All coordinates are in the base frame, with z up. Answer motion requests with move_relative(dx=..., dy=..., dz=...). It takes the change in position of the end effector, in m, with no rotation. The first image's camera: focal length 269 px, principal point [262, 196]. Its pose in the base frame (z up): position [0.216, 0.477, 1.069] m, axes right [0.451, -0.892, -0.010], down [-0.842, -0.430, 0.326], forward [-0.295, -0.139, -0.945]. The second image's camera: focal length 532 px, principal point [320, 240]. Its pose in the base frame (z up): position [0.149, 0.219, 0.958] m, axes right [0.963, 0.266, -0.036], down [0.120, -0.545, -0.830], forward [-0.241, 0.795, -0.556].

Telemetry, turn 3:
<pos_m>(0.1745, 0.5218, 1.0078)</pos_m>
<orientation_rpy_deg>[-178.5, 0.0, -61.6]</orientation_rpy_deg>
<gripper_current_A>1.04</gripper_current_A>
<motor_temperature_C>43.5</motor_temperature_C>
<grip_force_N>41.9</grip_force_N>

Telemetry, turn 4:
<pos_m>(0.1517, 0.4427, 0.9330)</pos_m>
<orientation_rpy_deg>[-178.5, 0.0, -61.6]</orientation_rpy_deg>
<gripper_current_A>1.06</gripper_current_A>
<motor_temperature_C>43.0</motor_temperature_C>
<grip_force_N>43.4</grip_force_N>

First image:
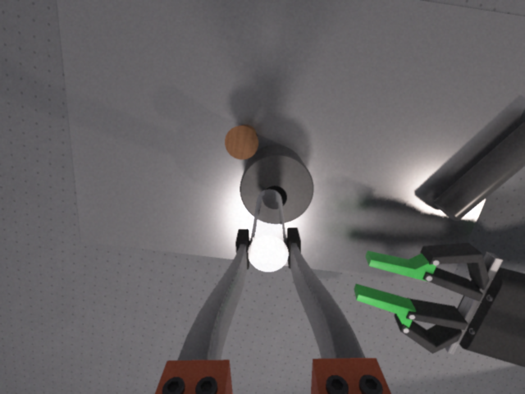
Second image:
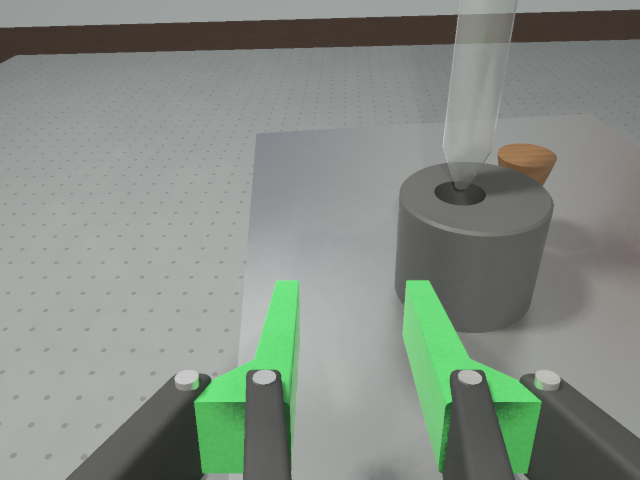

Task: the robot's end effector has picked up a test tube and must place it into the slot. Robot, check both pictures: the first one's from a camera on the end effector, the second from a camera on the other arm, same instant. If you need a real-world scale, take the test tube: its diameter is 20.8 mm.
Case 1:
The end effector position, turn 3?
(0.1745, 0.5218, 1.0078)
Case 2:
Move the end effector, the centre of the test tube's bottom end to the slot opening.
move_relative(dx=-0.0003, dy=-0.0053, dz=-0.0002)
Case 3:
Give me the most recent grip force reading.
43.4 N
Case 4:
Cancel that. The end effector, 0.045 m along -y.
move_relative(dx=0.0000, dy=-0.0450, dz=0.0000)
